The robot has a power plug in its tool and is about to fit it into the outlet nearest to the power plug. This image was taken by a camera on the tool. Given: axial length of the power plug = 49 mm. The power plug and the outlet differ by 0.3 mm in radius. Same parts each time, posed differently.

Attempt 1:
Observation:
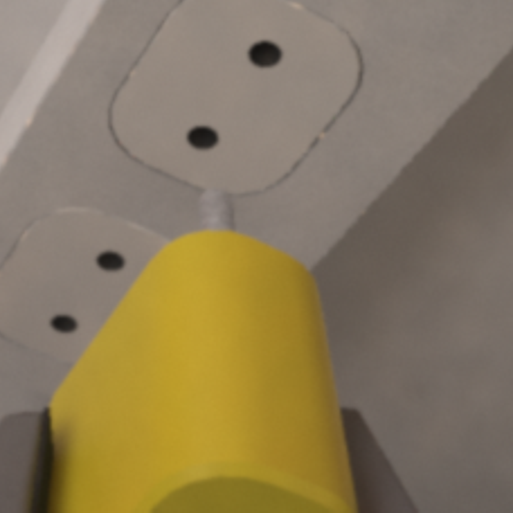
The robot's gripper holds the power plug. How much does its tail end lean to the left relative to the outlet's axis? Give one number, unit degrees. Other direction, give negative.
-4

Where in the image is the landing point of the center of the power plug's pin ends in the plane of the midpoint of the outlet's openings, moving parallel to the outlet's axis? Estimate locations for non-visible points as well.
[190, 113]

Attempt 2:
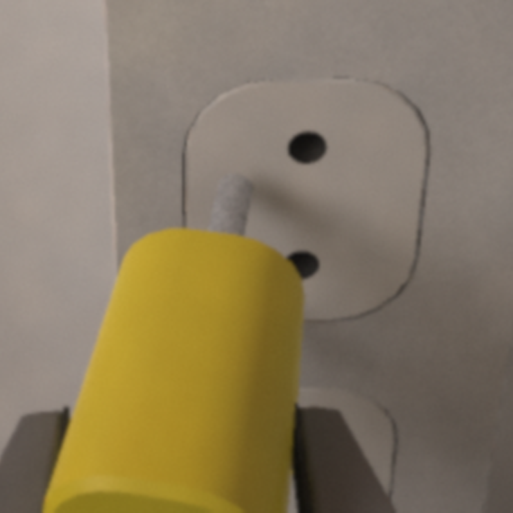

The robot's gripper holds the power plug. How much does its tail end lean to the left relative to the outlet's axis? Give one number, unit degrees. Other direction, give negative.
12

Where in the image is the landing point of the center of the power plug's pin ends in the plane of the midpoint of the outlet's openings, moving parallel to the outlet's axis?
[235, 233]

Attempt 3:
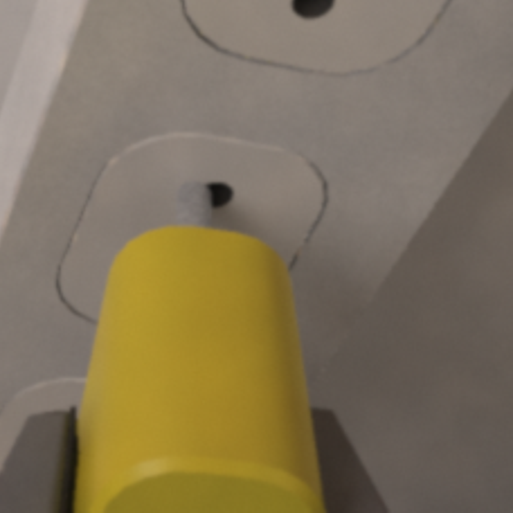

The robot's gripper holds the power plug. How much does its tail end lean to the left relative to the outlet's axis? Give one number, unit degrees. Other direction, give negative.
4

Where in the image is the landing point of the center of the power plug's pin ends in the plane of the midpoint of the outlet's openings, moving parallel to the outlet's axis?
[177, 238]

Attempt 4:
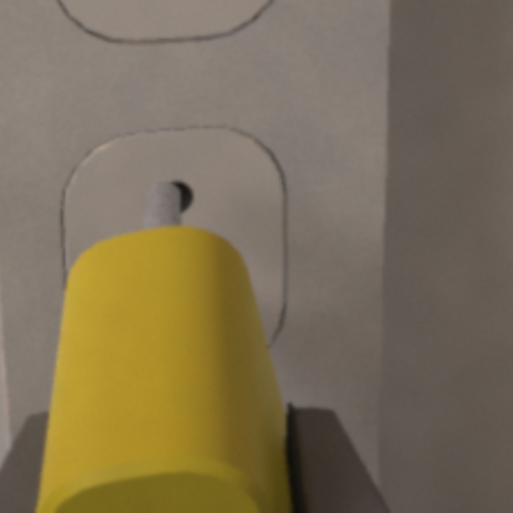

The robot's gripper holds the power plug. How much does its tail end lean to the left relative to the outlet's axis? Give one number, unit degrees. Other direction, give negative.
10

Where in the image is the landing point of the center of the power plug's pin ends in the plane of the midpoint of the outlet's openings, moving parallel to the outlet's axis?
[172, 223]

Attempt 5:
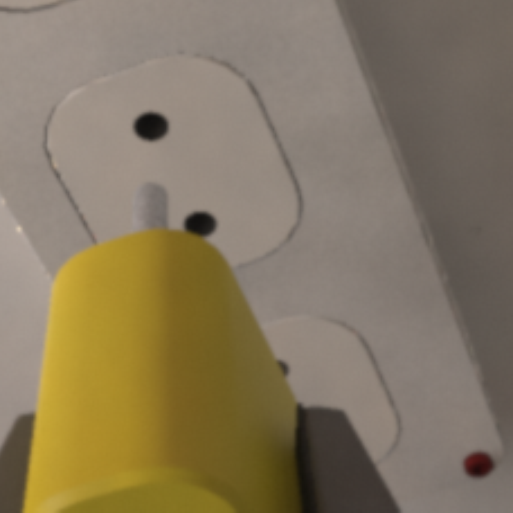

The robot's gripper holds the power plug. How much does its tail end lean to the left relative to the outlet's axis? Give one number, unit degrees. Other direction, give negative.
0

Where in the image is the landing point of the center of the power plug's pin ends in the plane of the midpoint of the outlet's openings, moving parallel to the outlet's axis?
[176, 177]

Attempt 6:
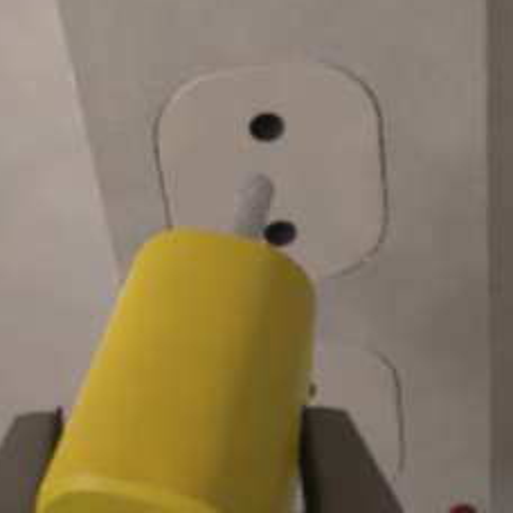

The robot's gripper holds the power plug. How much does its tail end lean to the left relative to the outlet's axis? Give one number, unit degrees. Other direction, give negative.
16

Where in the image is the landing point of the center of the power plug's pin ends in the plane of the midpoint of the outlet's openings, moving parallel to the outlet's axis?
[250, 176]
